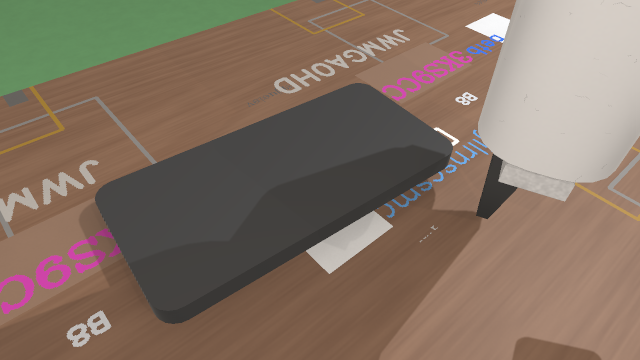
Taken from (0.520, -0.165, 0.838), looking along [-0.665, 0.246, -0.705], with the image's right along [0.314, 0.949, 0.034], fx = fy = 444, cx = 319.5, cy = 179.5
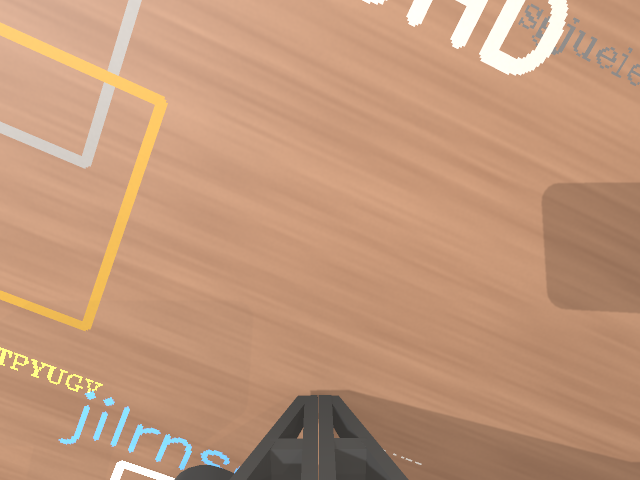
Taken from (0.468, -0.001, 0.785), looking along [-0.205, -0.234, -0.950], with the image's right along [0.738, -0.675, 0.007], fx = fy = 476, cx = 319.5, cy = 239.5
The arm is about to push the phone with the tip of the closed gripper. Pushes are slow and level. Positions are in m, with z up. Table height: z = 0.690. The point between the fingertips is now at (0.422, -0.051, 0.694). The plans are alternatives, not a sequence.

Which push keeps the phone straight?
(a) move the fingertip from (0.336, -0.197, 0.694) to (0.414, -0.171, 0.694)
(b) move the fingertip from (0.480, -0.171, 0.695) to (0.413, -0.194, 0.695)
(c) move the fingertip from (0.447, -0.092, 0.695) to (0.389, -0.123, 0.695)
(c)

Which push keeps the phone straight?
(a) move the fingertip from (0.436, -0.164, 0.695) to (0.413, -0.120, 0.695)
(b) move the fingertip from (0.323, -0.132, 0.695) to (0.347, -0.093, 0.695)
(a)
